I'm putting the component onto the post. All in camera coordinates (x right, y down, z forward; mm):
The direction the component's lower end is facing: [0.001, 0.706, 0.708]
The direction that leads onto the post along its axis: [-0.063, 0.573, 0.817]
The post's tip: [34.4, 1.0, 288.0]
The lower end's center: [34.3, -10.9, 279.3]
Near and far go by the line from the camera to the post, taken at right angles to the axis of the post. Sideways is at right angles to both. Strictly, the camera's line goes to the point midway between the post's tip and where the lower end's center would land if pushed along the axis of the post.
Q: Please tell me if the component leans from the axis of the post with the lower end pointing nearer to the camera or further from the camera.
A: nearer
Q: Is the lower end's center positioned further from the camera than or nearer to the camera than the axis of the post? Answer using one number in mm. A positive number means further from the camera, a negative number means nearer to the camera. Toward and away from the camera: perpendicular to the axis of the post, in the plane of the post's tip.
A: 4.3
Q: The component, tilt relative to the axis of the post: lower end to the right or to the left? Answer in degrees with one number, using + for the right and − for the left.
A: 6
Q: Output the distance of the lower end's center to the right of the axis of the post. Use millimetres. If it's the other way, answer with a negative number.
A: -2.2
